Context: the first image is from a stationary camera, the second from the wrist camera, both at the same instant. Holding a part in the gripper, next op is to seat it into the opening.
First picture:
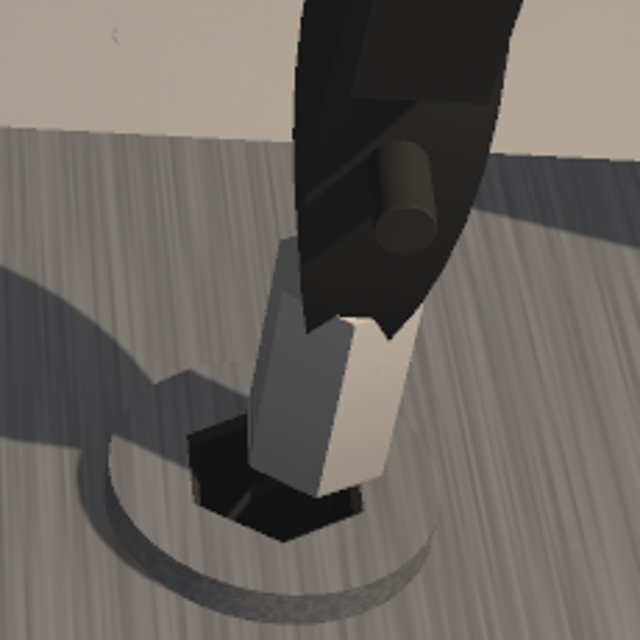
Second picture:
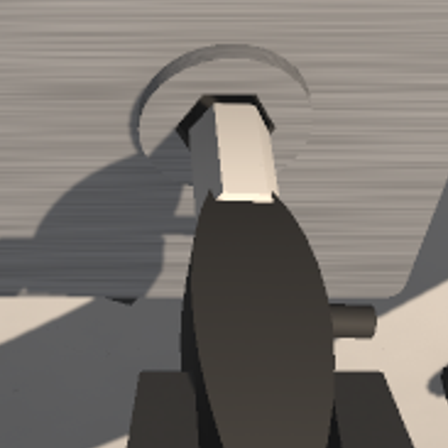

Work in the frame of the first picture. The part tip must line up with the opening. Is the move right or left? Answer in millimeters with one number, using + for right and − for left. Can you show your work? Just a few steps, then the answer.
Tip at (312,447), opening at (274,473)
Gap along the axis ≈ 3.2 mm
Pushed straight in, it lands at (306,475)
Its miss has a component of 32.0 px right
Scale that way ≈ 12.18 px/mm
Offset = 32.0 / 12.18 = 2.6 mm
=> -2.6
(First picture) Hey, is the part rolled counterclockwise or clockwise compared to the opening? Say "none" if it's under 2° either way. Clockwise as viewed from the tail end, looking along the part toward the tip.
Clockwise
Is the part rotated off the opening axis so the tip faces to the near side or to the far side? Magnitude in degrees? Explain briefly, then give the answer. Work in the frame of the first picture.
If it were straight, the part would be seen about 47° from end-on
It's seen about 47° from end-on
Its tail end leans 47 - 47 = 0°
=> 0°
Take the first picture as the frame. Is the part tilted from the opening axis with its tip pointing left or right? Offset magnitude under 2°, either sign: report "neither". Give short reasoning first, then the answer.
Tip at (312,447)
30 mm back along its center line: (375,160)
If it were straight, that would be at (375,160)
The difference has a component of 0.0 px right
At about 13.4 px/mm, that's 0.0 / 13.4 = 0.0 mm
Its tail end leans asin(0.0 / 30) = 0° that way
=> neither
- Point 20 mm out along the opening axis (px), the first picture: (312,290)
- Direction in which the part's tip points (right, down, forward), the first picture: [-0.07, 0.74, 0.66]
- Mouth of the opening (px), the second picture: (225,128)
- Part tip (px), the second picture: (228,129)
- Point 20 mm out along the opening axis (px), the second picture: (235,221)
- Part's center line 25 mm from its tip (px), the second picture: (243,252)
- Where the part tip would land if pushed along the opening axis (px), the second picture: (227,115)
